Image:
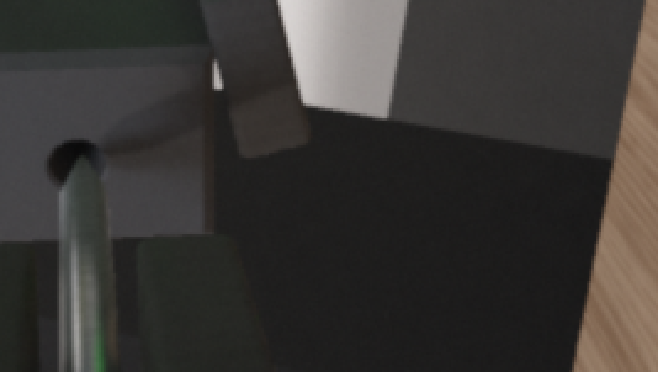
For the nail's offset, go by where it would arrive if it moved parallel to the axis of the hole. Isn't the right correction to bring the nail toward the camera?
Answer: No

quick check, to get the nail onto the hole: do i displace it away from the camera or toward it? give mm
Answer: away from the camera, 1.2 mm

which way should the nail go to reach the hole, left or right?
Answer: left

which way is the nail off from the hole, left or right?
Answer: right

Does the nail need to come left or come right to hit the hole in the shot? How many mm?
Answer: Left, 0.6 mm

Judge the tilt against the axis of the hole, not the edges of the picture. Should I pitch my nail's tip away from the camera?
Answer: No.

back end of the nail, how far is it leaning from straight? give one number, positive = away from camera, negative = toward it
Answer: -7°

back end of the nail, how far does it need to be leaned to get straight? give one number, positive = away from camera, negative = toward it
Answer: +7°
